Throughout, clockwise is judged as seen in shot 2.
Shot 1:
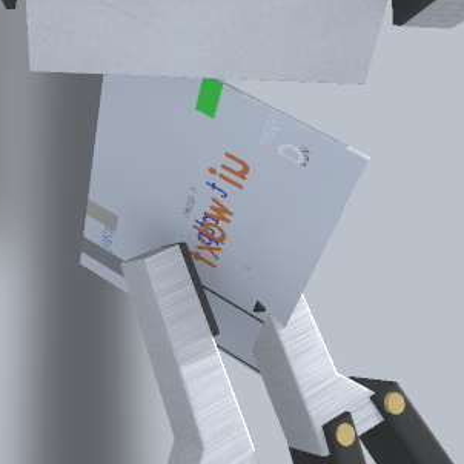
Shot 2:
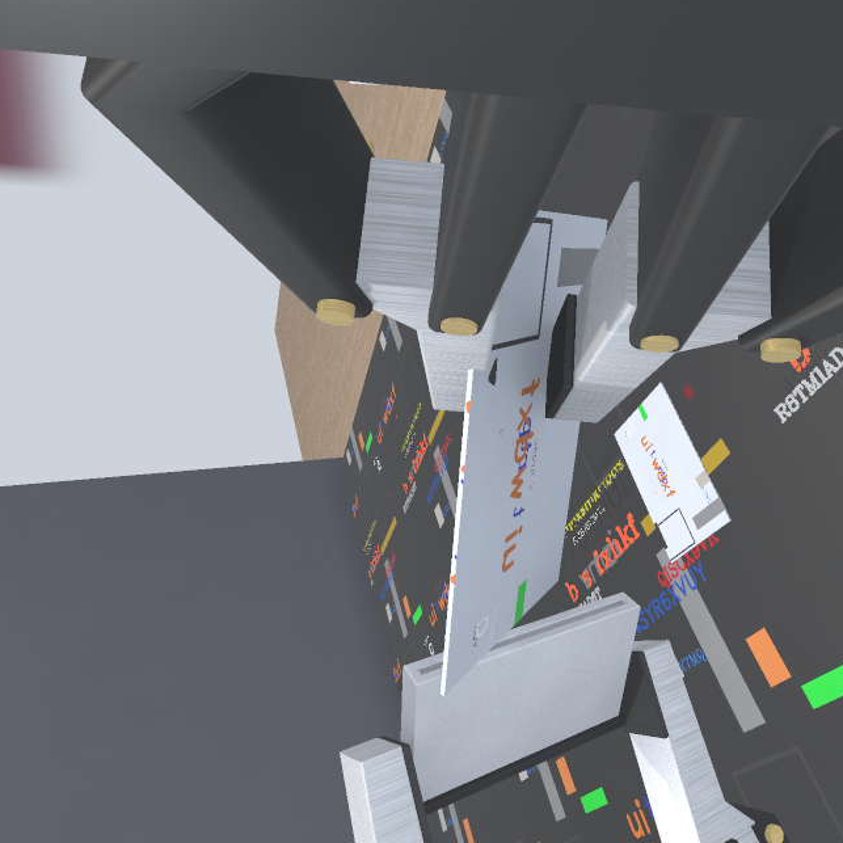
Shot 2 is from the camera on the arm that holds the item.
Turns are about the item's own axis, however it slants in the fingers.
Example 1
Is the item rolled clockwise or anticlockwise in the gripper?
clockwise
